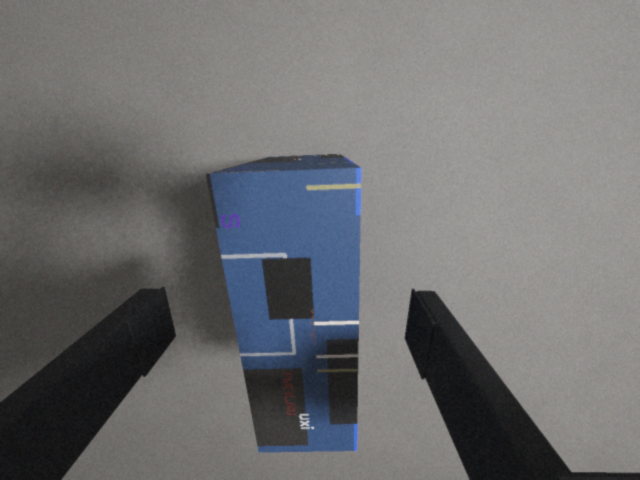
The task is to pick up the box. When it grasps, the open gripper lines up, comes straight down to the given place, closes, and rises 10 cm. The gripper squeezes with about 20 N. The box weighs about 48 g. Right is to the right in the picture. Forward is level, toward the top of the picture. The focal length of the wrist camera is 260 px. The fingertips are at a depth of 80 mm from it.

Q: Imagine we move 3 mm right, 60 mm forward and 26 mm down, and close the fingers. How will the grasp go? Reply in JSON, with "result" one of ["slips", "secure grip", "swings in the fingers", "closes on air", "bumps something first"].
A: {"result": "closes on air"}

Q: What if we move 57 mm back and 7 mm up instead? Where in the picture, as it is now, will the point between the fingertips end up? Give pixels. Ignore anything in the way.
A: [293, 457]

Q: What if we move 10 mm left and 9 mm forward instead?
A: [253, 288]

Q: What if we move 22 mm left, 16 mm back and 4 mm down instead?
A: [228, 342]
